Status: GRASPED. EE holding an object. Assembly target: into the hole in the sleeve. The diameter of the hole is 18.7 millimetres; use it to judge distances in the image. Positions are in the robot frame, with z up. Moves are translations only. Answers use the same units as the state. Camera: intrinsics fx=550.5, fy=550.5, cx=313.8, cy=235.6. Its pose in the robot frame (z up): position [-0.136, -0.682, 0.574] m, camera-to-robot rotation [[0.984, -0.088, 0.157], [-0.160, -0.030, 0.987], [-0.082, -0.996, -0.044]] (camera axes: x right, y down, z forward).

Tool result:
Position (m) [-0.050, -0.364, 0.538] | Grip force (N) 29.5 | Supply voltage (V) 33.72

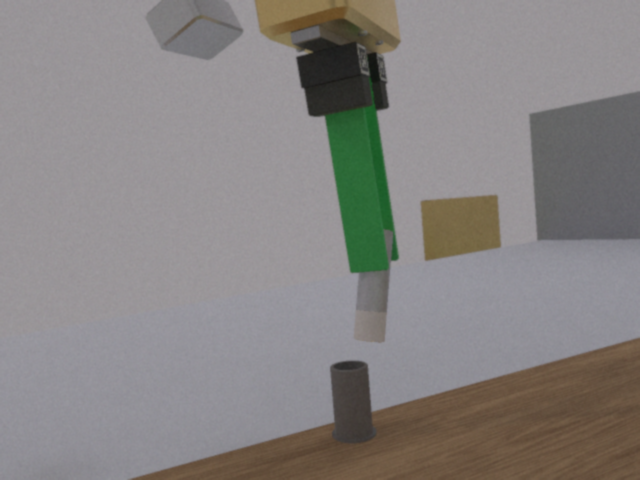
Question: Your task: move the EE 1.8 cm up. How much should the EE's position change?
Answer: [0.000, 0.000, 0.018]
